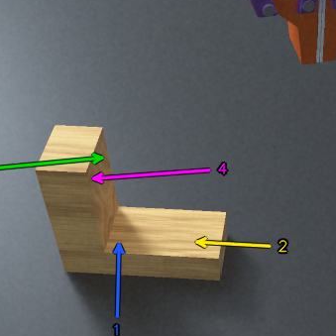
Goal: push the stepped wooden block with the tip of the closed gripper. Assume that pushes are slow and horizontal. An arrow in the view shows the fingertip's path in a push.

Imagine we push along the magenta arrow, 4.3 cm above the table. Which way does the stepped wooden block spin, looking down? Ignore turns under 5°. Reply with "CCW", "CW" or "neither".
CCW

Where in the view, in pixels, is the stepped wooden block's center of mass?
(115, 217)

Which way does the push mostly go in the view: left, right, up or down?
left

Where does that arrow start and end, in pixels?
From (209, 170) to (93, 178)
